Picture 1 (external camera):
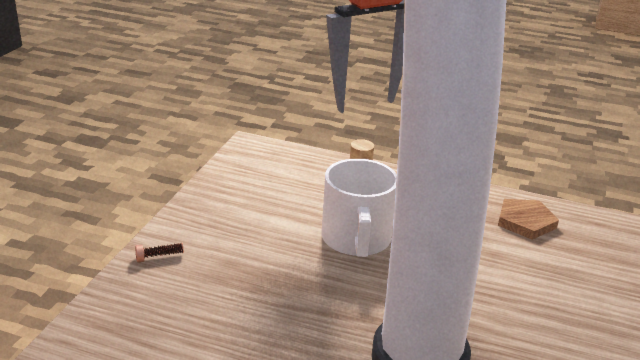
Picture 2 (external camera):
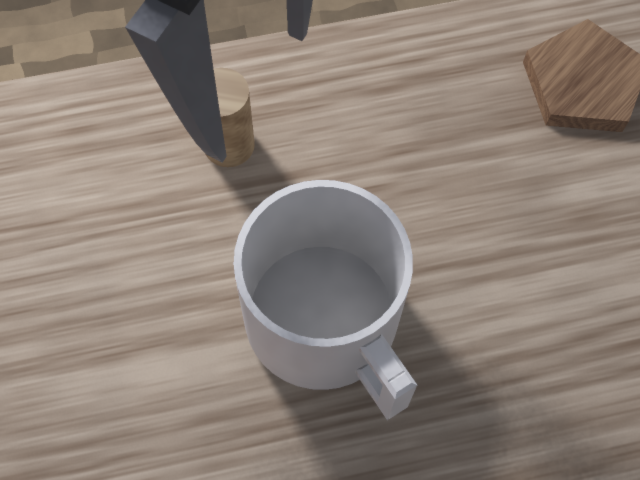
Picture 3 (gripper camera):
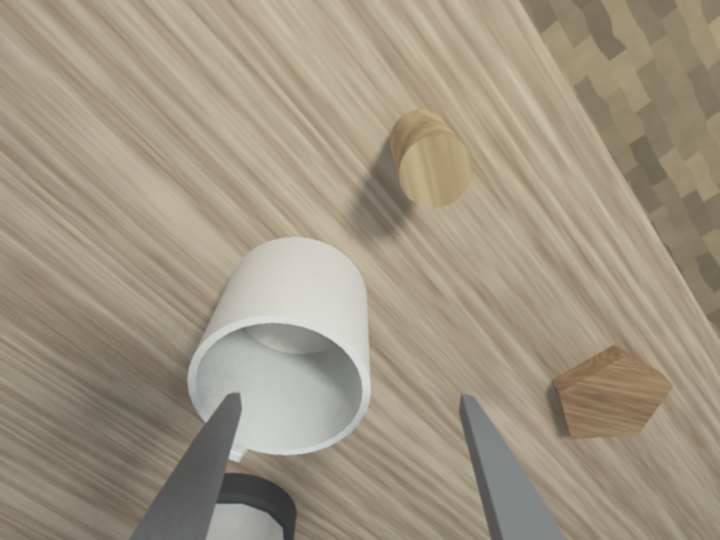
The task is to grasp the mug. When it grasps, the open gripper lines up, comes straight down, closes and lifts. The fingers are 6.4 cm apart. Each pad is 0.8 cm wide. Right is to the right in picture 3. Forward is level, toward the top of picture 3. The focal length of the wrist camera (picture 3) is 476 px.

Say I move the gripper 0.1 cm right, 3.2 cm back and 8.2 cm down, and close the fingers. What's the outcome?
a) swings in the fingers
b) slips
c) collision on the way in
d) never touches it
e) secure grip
e
